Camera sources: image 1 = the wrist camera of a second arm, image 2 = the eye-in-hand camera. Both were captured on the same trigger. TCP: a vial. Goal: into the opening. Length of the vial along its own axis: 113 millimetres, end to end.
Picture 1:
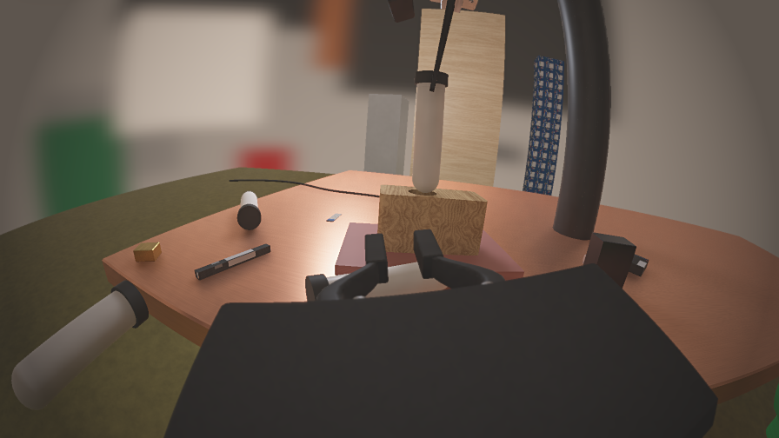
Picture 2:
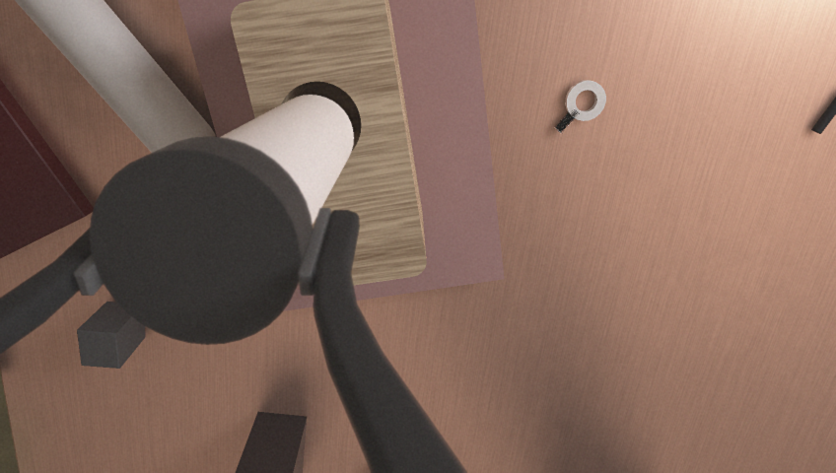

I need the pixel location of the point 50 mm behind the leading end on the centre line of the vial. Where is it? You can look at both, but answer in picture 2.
(287, 162)

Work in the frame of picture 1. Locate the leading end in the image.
(424, 192)

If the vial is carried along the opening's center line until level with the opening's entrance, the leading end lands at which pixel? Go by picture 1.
(424, 192)

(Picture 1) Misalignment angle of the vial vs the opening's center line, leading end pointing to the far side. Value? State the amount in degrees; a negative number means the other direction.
1

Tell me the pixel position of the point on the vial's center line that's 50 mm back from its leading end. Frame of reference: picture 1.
(428, 140)

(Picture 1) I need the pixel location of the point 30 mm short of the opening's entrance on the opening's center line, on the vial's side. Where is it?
(425, 161)

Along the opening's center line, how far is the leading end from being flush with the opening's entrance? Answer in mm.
0 mm

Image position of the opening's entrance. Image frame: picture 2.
(319, 124)

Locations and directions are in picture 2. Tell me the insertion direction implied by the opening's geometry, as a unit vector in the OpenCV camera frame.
[-0.02, -0.37, 0.93]

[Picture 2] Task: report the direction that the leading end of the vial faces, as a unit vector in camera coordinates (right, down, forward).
[0.00, -0.34, 0.94]

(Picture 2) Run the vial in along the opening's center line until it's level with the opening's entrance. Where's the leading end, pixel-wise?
(319, 130)

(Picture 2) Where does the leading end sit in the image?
(319, 130)

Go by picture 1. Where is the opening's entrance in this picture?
(422, 192)

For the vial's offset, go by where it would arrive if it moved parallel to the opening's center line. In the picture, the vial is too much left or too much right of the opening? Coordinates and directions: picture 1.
Too much right

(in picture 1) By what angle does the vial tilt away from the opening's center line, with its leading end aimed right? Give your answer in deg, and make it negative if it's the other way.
1

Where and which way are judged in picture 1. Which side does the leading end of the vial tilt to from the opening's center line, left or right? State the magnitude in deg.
Right, 1°

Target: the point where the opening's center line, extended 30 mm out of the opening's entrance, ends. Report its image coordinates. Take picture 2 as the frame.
(304, 142)

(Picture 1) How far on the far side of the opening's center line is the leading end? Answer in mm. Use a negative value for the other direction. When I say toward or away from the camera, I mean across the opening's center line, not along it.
0

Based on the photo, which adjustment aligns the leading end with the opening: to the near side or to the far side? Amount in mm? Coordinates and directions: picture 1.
0 mm

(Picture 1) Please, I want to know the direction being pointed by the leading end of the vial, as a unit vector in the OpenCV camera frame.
[-0.04, 0.95, 0.30]
